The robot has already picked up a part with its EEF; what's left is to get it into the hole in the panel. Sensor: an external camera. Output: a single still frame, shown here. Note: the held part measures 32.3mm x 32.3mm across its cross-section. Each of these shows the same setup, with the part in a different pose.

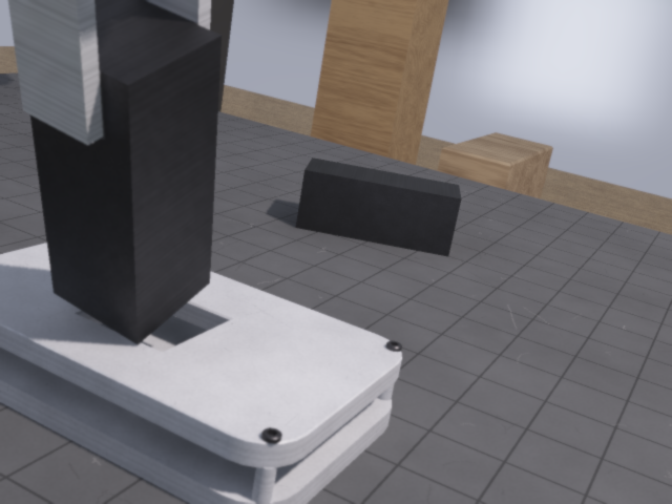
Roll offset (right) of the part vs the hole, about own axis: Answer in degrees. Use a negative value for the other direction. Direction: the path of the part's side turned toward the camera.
1

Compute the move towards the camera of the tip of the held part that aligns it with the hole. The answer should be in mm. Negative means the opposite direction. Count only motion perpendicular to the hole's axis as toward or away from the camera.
-0.4

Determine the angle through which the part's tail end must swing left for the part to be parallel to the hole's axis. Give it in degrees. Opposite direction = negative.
-5

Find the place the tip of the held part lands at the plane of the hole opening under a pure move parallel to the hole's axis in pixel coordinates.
[131, 314]

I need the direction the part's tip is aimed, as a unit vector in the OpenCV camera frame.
[-0.14, 0.74, 0.66]

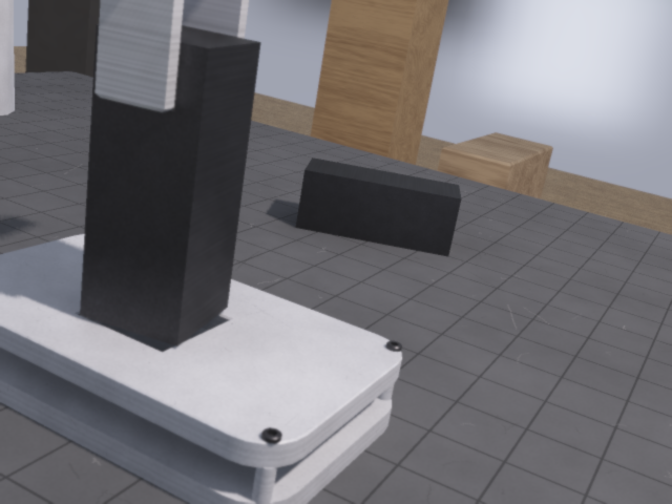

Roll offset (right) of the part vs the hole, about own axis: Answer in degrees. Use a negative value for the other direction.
10

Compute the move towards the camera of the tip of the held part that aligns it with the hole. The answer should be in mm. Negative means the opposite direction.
0.1

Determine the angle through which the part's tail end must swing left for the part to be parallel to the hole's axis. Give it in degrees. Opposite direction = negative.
0

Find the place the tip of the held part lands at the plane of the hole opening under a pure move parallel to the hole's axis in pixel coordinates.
[156, 315]

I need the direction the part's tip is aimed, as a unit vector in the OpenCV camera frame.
[-0.16, 0.93, 0.34]

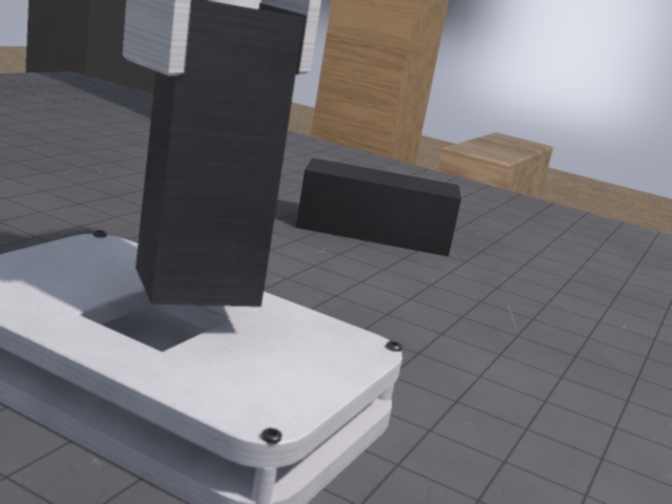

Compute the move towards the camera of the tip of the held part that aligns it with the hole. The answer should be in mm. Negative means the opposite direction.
0.5

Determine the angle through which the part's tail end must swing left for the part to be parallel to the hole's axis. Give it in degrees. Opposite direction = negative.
0

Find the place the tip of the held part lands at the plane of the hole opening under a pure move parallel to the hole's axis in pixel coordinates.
[192, 318]

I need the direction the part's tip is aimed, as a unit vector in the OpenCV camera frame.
[-0.16, 0.95, 0.25]

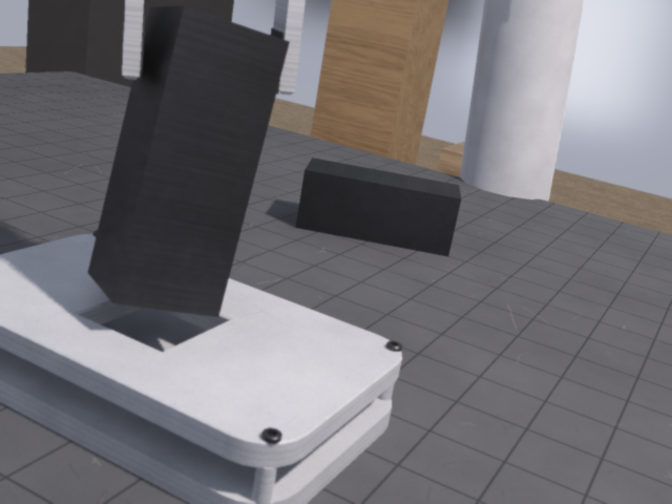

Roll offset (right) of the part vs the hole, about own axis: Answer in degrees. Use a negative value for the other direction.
-34

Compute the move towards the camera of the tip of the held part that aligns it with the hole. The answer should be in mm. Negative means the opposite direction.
2.0

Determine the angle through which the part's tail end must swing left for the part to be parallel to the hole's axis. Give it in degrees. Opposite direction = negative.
8

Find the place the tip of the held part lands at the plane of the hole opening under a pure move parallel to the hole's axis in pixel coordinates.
[150, 312]

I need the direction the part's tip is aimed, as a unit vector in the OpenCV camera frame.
[-0.26, 0.96, 0.13]

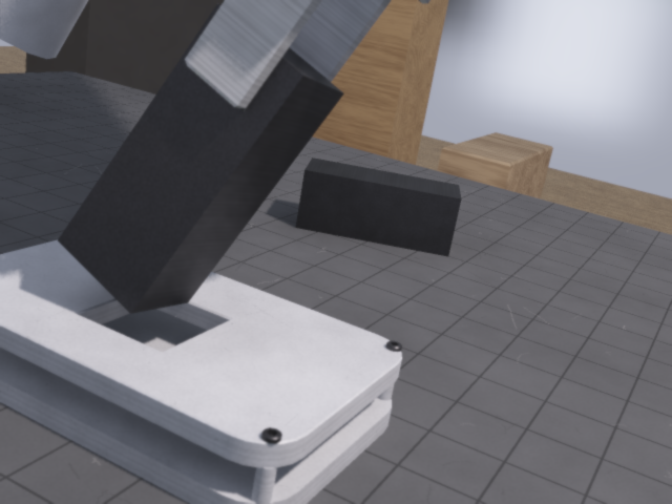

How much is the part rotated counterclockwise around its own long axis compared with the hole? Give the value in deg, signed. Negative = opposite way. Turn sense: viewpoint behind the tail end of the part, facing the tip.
4

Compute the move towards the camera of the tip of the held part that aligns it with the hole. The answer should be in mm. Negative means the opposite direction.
7.5

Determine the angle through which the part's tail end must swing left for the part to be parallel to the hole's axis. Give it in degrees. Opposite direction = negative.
27

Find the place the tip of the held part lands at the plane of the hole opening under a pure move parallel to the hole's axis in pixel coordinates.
[123, 303]

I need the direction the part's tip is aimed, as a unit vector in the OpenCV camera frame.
[-0.60, 0.76, 0.25]

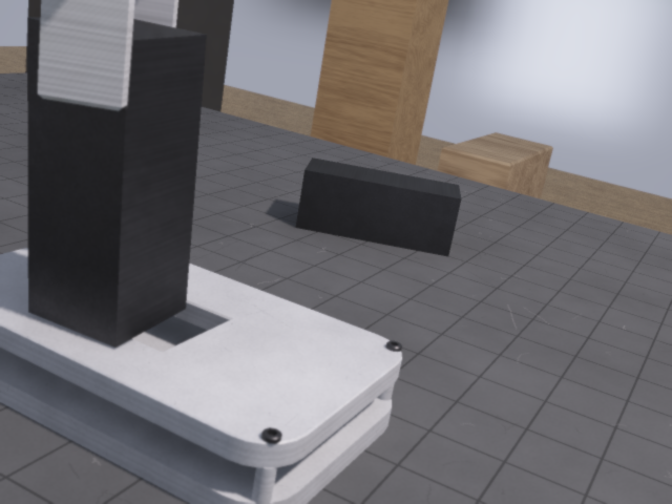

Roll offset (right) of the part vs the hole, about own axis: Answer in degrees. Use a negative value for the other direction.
3

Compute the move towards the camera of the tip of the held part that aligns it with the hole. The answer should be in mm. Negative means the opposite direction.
-1.6

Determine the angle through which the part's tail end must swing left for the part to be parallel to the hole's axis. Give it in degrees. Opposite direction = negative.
-2

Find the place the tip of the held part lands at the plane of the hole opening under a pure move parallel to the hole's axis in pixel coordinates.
[109, 315]

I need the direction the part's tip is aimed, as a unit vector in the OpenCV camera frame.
[-0.14, 0.92, 0.37]

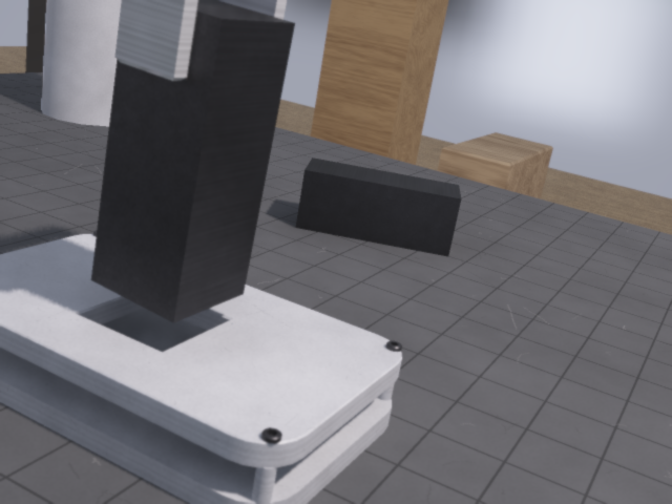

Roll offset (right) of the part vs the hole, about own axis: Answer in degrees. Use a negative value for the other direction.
-2

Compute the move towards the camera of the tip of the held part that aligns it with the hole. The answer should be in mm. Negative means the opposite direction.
-0.5

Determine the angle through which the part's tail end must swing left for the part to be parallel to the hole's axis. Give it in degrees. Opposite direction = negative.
2

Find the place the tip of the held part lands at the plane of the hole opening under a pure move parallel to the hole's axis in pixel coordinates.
[166, 317]

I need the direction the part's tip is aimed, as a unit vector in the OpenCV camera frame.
[-0.21, 0.91, 0.35]

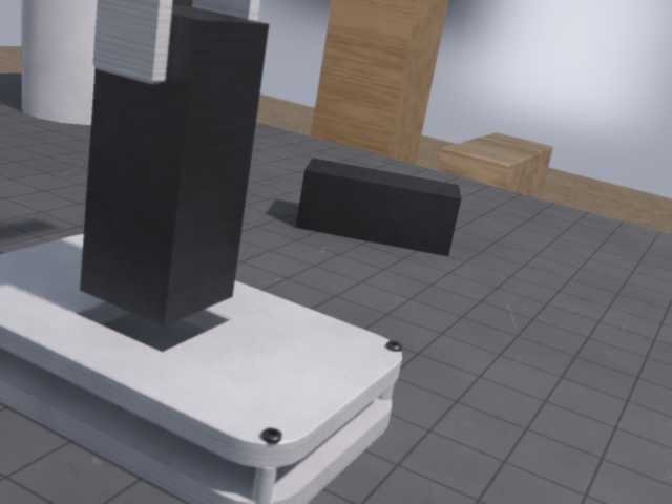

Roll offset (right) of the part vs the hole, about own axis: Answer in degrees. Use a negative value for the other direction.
0

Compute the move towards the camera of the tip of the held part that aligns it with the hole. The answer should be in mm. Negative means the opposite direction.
0.0

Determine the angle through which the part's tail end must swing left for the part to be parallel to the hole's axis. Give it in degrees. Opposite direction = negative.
0

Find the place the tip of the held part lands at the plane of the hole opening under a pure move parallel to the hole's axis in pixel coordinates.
[156, 316]

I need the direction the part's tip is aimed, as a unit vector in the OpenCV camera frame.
[-0.16, 0.93, 0.32]
